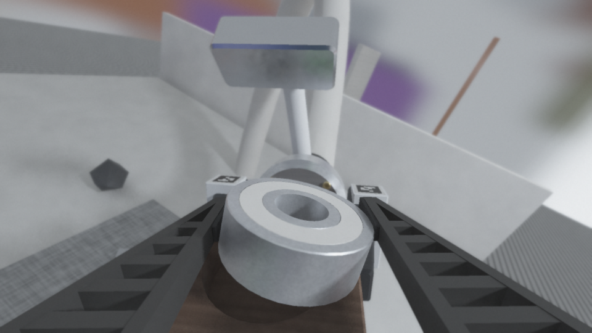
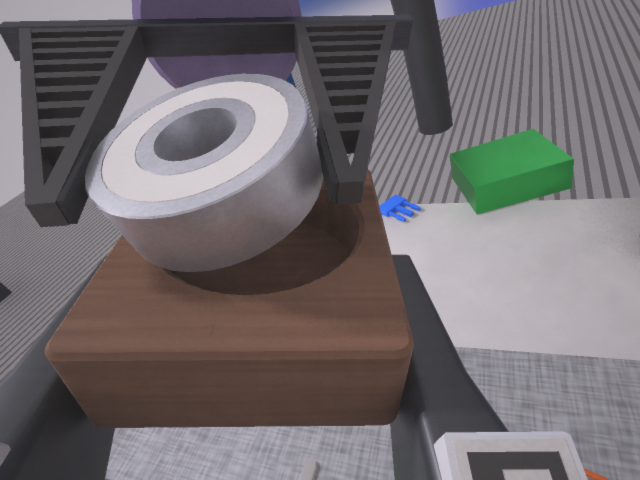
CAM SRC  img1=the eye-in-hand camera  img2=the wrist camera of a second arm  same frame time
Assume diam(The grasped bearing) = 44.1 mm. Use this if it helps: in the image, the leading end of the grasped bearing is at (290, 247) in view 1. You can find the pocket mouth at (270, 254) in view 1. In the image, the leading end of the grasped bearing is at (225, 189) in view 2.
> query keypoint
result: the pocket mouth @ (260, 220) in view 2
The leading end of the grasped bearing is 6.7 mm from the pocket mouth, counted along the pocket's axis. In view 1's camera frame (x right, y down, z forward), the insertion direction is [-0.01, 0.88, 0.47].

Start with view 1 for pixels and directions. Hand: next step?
Swing the grasped bearing's tail end 14.4 degrees left and 9.8 degrees towards the camera, pivoting on its leading end. Shift the grasped bearing 6.7 mm left and 4.0 mm away from the camera. Then guide it straight in.
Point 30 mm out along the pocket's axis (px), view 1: (265, 178)
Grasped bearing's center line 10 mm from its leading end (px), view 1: (298, 220)
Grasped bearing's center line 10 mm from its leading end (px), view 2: (205, 153)
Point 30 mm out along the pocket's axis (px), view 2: (245, 81)
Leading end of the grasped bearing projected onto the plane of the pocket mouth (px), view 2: (229, 215)
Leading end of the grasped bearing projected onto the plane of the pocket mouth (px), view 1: (291, 262)
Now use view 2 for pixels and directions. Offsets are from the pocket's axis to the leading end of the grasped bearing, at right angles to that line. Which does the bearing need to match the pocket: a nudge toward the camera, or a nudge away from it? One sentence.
It needs a nudge toward the camera.
